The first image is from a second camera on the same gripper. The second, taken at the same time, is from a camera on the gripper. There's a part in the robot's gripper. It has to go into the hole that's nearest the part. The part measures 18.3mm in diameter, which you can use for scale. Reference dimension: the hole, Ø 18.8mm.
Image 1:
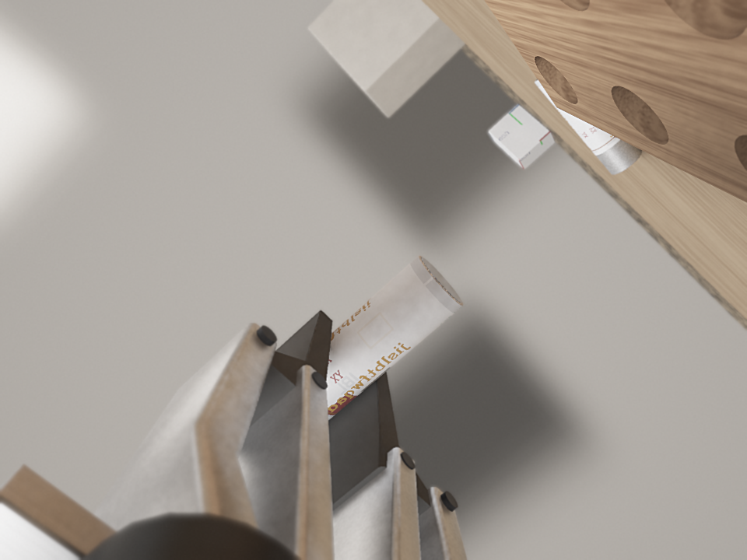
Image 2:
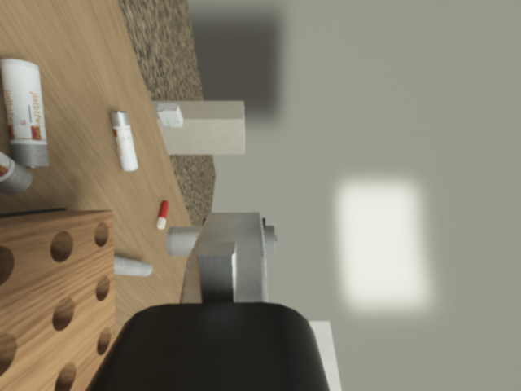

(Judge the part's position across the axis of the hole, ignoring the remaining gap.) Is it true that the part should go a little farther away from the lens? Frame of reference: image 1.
No

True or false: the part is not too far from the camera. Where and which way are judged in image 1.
False

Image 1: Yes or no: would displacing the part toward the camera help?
Yes

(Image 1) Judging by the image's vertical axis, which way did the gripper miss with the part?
Up
